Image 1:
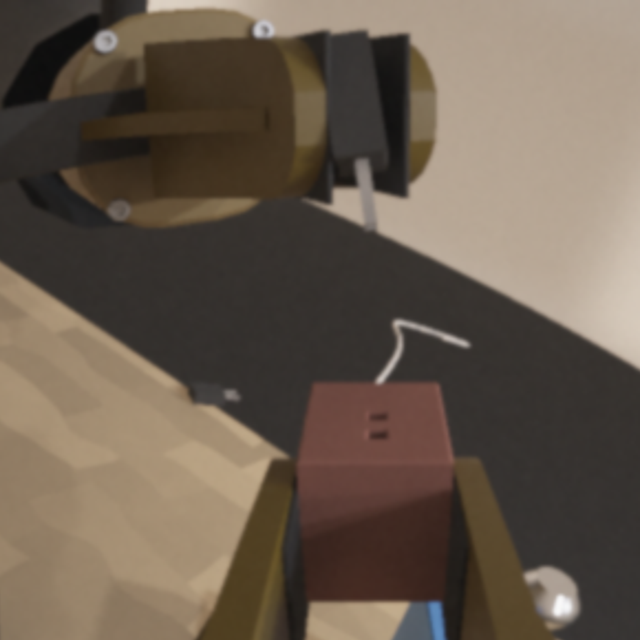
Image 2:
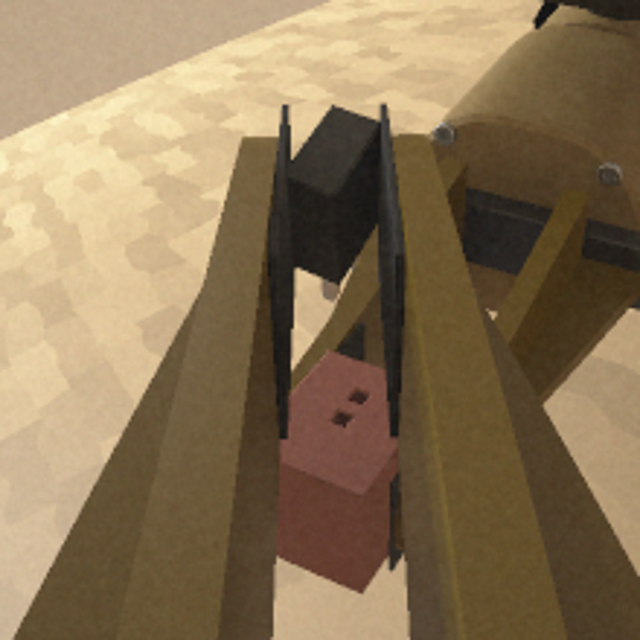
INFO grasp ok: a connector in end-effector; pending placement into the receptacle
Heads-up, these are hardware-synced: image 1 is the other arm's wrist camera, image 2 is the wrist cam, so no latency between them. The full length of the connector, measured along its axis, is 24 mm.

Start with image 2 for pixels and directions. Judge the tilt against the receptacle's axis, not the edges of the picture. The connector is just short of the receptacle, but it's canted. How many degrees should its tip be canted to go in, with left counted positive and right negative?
+2°

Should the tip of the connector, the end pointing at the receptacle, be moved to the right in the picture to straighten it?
No

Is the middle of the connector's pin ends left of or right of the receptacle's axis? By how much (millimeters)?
1 mm left

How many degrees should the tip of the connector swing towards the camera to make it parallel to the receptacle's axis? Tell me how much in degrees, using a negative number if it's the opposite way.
20

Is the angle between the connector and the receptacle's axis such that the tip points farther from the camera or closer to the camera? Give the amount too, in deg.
20 degrees farther

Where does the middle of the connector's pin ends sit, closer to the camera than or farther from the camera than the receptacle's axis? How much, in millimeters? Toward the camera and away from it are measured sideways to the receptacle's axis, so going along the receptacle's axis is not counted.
4 mm closer

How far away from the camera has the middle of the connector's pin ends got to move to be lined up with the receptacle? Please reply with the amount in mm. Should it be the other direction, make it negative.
4

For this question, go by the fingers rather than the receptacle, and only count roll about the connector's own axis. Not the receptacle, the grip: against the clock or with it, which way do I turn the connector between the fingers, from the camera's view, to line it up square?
against

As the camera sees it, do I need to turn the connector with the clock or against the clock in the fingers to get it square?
against

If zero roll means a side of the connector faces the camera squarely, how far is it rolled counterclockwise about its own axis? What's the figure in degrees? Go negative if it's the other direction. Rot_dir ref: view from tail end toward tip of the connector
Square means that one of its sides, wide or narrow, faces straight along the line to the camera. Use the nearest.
-31
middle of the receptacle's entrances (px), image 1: x=377, y=424
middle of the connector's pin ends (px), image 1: x=371, y=227
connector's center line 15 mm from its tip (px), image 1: x=353, y=111
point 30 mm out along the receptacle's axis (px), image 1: x=377, y=189
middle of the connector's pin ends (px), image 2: x=341, y=279
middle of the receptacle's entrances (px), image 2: x=350, y=407
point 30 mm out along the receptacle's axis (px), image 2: x=350, y=226
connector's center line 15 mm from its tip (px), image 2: x=336, y=201
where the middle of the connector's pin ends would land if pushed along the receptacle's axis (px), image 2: x=342, y=425
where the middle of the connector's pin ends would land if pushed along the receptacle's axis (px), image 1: x=371, y=411

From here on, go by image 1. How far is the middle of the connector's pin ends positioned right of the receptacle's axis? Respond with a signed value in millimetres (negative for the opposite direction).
-1

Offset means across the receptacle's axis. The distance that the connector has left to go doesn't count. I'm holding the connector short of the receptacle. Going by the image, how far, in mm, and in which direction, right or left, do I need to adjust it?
1 mm, right
